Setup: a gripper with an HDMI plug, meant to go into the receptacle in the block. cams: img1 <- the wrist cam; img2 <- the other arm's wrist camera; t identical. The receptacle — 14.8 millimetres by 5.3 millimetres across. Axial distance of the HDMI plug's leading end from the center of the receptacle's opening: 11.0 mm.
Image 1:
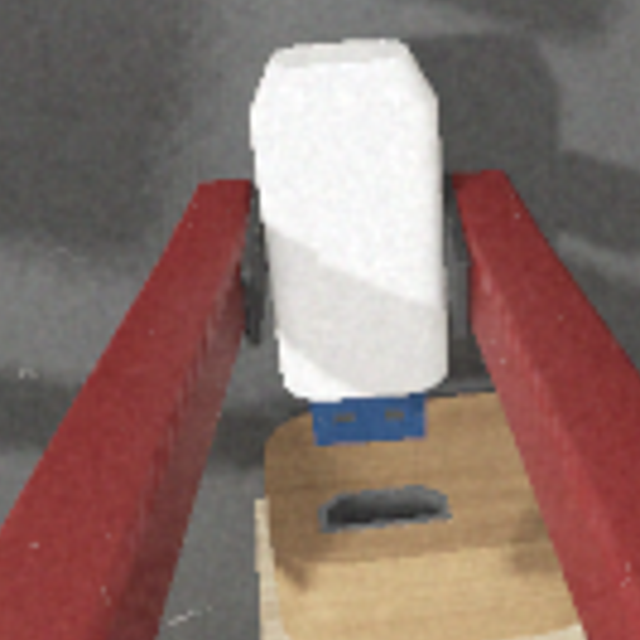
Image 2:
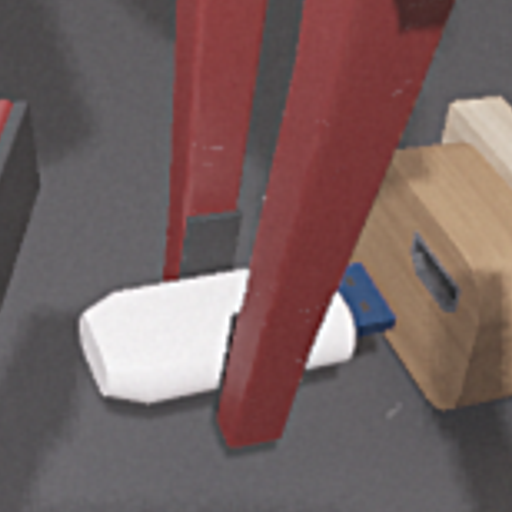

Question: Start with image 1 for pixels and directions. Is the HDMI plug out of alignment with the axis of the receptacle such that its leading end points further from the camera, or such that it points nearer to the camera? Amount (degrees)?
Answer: 0°

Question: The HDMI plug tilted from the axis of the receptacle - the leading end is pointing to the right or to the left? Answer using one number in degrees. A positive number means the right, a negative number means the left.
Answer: 1

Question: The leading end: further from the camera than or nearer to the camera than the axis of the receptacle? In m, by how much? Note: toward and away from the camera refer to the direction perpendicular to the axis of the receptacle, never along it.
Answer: Further, 0.0021 m

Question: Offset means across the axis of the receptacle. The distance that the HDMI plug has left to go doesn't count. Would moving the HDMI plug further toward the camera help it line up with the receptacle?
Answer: Yes

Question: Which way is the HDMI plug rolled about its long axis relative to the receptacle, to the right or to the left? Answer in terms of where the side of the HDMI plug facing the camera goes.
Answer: Left

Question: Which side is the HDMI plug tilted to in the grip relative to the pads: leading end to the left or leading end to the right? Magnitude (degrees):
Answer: Right, 2°

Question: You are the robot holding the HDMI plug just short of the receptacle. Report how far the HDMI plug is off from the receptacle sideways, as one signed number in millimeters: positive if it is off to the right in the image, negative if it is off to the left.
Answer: -1.1 mm
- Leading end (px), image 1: (370, 432)
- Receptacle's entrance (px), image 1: (383, 507)
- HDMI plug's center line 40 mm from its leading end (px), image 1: (345, 137)
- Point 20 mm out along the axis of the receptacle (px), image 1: (376, 383)
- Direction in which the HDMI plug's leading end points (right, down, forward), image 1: [0.08, 0.87, 0.48]
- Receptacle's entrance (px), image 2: (433, 276)
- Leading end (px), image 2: (377, 299)
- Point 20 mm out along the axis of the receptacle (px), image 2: (328, 294)
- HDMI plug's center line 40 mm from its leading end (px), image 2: (153, 342)
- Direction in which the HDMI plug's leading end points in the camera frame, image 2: [0.90, -0.14, 0.41]
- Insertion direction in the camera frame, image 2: [0.91, -0.13, 0.40]
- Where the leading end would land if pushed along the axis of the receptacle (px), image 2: (433, 289)
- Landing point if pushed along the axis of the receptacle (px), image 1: (374, 497)
